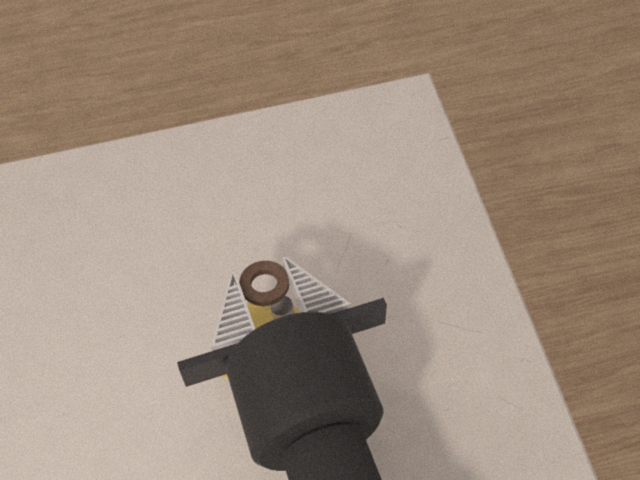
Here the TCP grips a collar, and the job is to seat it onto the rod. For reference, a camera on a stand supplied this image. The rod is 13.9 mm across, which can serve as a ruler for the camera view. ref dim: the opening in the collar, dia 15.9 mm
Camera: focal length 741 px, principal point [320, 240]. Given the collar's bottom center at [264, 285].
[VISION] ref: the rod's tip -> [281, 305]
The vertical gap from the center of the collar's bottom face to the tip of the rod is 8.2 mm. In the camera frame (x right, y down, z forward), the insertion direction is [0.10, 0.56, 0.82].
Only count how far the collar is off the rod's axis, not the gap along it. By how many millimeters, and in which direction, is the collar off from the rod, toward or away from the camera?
12 mm away from the camera

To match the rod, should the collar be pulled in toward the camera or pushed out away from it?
Pulled in

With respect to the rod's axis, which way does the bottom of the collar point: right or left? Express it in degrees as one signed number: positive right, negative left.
-4
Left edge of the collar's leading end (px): [240, 291]
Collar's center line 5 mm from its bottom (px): [264, 280]
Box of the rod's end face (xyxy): [269, 295, 292, 315]
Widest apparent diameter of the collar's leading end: 49 px
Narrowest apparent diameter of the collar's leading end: 41 px
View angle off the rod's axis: 31°
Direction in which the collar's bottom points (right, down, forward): [0.03, 0.60, 0.80]
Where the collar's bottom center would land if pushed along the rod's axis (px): [266, 292]
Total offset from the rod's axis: 13 mm
